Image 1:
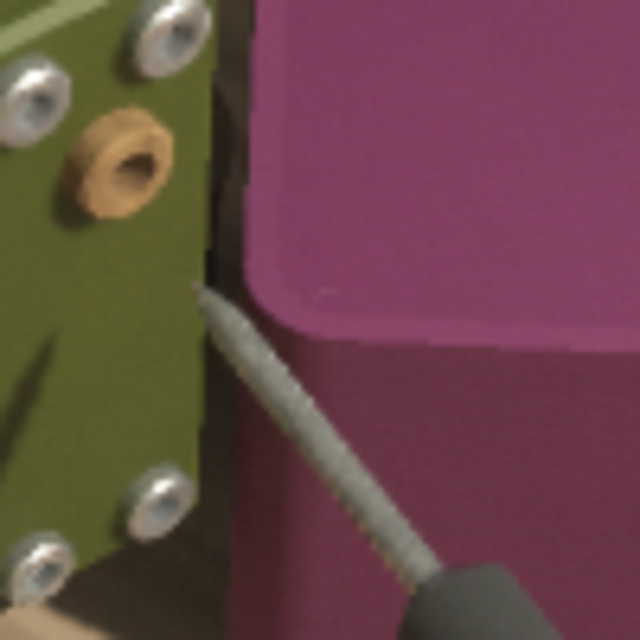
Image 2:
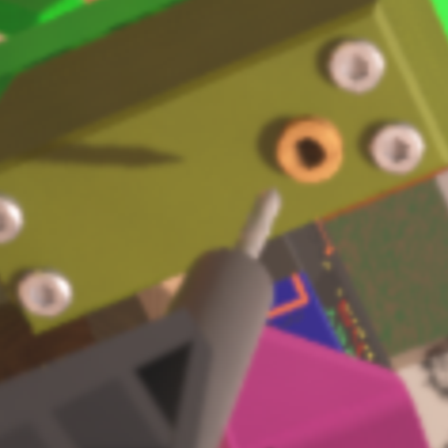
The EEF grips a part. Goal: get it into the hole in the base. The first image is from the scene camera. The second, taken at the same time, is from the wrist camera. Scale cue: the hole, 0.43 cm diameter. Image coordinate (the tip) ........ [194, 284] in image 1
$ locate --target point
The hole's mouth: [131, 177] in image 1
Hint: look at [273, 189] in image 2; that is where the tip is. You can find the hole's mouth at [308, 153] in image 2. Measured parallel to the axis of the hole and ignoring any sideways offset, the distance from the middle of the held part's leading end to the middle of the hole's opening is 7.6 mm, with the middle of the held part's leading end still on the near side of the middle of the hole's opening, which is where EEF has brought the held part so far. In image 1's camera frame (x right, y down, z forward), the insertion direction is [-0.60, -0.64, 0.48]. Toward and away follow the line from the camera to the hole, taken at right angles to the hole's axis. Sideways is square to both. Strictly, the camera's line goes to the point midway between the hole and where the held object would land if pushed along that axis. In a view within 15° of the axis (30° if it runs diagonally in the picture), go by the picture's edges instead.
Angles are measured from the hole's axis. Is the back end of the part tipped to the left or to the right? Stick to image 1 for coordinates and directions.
left
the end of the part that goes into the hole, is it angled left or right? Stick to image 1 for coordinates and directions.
right
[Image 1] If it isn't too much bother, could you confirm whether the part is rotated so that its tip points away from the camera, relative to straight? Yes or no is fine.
Yes
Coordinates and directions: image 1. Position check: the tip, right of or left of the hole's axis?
Left
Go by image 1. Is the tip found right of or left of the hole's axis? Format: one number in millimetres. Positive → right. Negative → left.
-2
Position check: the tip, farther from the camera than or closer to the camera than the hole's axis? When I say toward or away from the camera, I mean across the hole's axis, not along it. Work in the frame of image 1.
Farther
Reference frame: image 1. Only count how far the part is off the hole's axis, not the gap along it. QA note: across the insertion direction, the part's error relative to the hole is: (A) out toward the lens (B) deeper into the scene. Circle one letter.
B
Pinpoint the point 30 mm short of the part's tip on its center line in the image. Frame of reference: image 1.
[429, 583]
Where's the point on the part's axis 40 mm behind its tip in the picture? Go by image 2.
[216, 315]
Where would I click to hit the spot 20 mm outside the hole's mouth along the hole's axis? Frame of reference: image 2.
[294, 221]
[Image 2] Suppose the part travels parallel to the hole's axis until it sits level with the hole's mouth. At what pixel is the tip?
[279, 165]
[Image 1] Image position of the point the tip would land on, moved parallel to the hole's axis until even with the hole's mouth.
[129, 218]
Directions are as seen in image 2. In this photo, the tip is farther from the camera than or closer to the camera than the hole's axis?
Farther
